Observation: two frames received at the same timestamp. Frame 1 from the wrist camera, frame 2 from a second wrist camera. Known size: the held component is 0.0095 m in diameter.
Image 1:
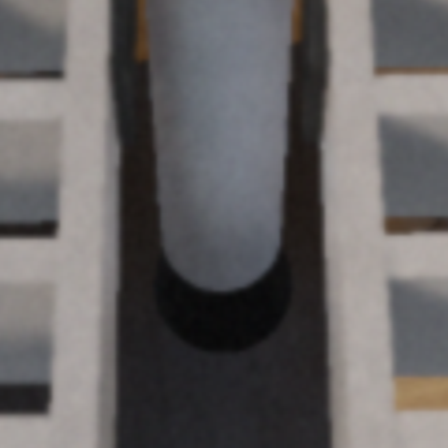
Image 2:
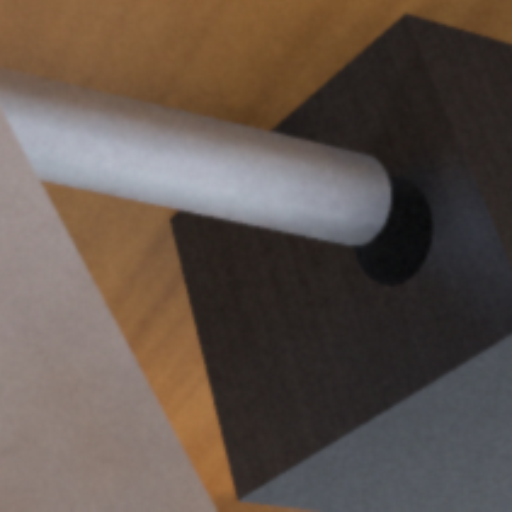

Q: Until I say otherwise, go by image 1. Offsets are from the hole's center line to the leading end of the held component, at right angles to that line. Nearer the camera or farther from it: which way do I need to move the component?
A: Nearer the camera.
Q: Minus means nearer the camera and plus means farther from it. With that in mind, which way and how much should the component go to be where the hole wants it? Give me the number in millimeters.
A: -2.9 mm
